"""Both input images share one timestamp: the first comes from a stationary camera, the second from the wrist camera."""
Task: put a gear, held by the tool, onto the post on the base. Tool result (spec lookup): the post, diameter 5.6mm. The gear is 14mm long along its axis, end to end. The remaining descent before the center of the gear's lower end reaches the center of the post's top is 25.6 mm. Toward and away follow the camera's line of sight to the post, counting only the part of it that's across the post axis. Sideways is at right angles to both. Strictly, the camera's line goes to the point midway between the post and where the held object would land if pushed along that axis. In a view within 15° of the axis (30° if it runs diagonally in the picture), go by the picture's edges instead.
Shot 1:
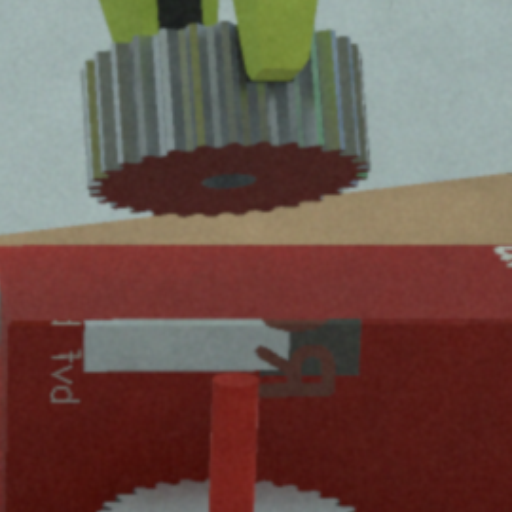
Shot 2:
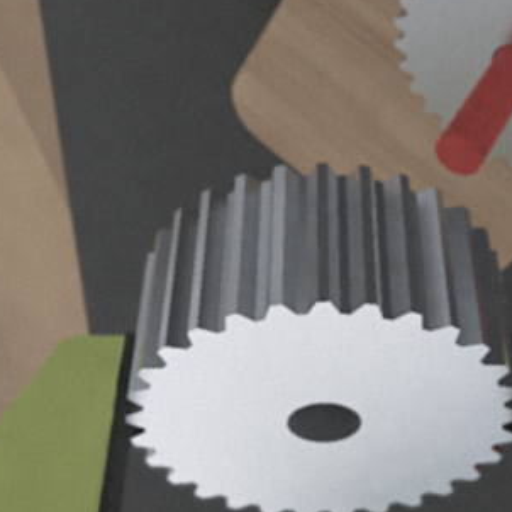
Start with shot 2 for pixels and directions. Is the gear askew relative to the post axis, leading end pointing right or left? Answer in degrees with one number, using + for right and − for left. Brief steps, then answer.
Leading end at (322, 285)
10 mm back along its center line: (323, 378)
If it were straight, that would be at (268, 362)
The difference has a component of 54.2 px right
At about 11.49 px/mm, that's 54.2 / 11.49 = 4.7 mm
Its rear end leans asin(4.7 / 10) = 28° that way, so its leading end points left
Answer: -28

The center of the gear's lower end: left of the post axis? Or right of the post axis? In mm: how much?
left, 4.0 mm

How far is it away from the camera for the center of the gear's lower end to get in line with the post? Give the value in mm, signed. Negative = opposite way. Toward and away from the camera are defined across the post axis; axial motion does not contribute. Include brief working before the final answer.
Shot 2: leading end at (322, 285), post at (457, 155)
Shot 1: leading end at (229, 181), post at (235, 379)
Let g be the gap along the axis, d the offset away from shot 2's camera, and s the offset to the right in shot 2
s ≈ -4.0 mm
In shot 2 it looks 17.2 mm out along the axis: 0.72 g + 0.7 d + 0.02 s = 17.2
In shot 1 it looks -1.6 mm across the axis (right is positive): 1.0 d + 0.03 s = -1.6
Solving: g = 25.4 mm, d = -1.5 mm
Answer: 1.5
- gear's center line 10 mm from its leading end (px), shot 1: (223, 99)
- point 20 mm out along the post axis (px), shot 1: (241, 219)
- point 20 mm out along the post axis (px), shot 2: (378, 277)
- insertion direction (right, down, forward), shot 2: [0.47, -0.53, 0.70]
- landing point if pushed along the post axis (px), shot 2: (432, 127)
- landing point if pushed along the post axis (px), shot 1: (222, 388)
